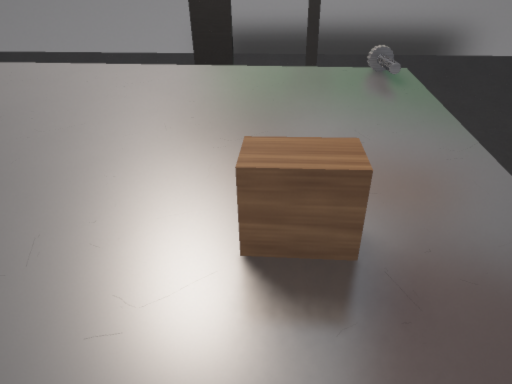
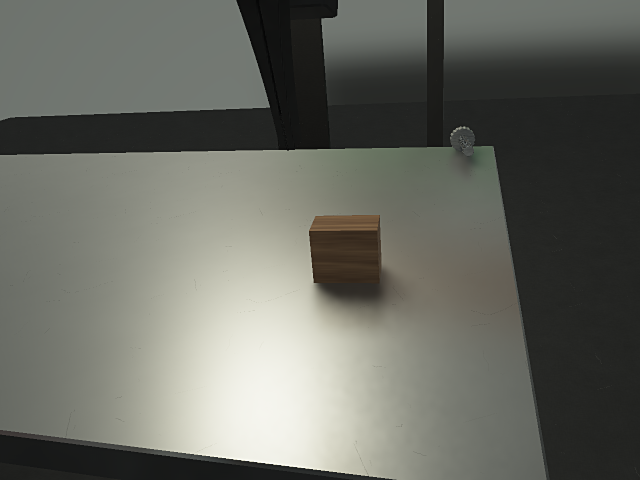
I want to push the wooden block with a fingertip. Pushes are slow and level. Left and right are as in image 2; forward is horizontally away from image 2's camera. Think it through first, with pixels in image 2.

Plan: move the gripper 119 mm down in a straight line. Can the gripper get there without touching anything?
Path of the gripper's tip: (291, 146) to (305, 280)
Height above the table: 141 mm to 21 mm
Nothing is in the way.
Answer: Yes.
